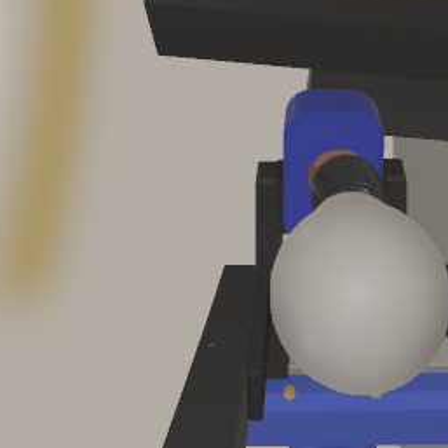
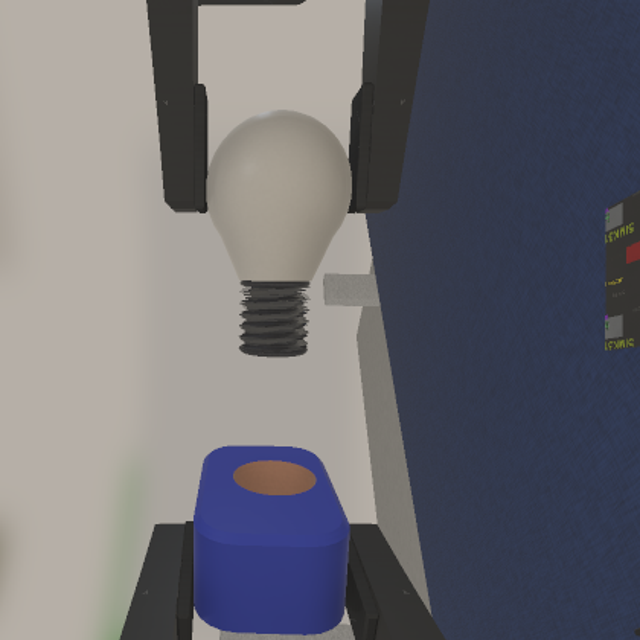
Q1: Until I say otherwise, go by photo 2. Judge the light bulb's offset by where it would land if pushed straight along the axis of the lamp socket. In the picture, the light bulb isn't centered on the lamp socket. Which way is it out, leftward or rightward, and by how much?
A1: Leftward, 1.1 mm
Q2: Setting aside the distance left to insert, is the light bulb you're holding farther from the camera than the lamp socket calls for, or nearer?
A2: Farther
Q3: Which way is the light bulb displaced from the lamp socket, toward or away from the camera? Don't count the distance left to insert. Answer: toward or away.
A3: away
